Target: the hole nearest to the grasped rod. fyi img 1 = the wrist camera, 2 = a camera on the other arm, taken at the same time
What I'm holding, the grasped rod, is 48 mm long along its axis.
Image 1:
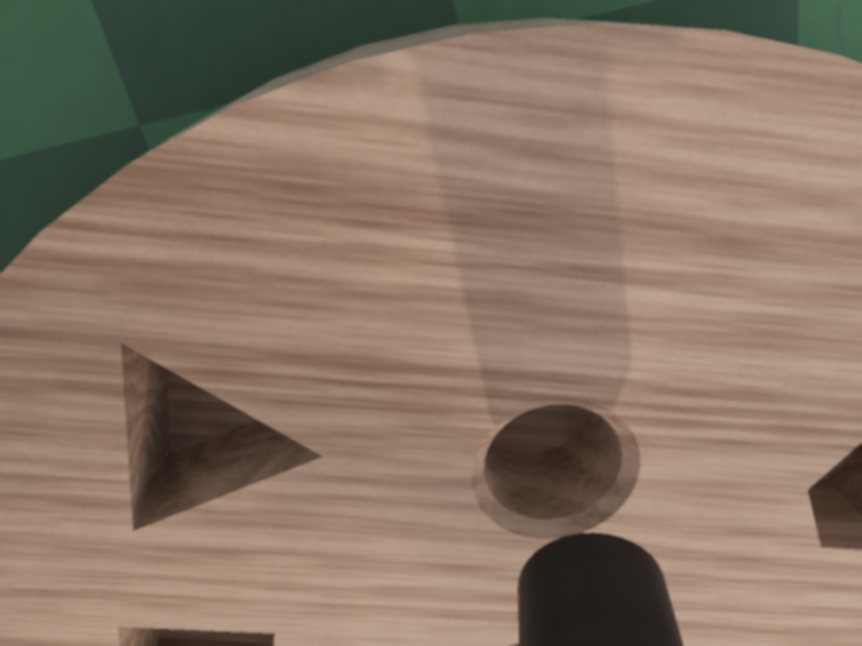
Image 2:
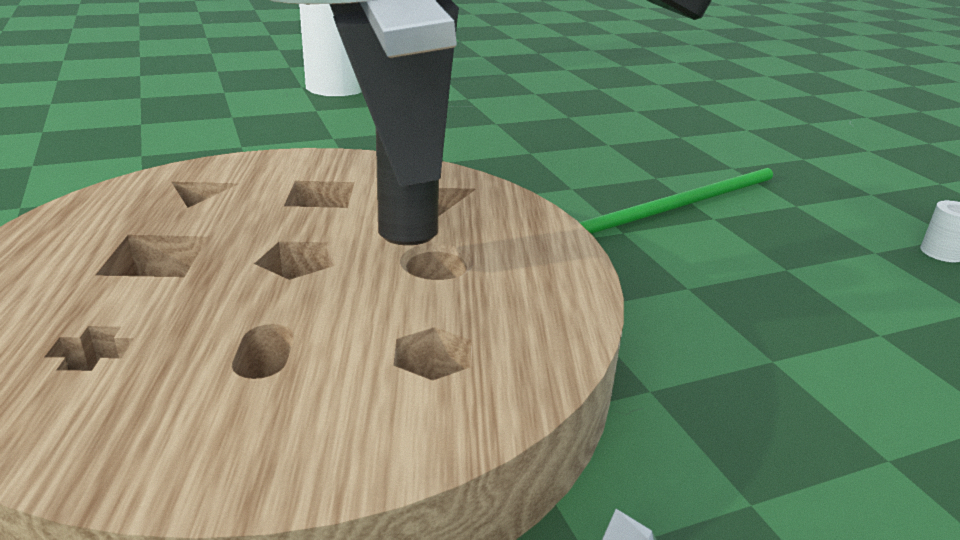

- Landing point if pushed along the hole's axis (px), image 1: [570, 524]
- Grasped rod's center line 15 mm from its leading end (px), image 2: [408, 191]
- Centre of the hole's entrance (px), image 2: [436, 261]
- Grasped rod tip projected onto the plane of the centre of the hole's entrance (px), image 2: [408, 266]
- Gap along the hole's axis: 10.7 mm
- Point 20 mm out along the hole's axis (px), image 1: [593, 577]
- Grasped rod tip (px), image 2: [408, 237]
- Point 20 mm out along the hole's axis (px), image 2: [437, 206]
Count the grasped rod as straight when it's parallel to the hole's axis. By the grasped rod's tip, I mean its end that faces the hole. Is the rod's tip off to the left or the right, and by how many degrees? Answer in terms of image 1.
The right, 8°
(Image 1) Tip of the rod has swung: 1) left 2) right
2
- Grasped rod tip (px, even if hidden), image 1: [589, 579]
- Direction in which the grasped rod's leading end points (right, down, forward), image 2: [-0.03, 0.93, 0.37]
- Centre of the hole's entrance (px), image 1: [556, 472]
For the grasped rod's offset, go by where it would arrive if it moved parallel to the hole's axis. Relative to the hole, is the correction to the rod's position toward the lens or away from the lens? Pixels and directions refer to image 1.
Toward the lens
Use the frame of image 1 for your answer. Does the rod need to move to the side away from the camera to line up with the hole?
No
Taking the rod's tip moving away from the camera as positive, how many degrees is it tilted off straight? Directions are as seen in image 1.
3°
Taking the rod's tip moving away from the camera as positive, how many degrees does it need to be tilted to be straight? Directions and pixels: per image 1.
-3°
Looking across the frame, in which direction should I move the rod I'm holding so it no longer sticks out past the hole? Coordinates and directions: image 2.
To the right.
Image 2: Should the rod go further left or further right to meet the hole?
right
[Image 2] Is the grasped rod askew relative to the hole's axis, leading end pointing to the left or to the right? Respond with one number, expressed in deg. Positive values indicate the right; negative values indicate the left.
0
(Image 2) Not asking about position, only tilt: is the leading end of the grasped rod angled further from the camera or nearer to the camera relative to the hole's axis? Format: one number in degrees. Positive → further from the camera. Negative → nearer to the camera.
-9
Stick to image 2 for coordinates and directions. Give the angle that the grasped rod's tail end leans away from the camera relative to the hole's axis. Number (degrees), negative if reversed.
+9
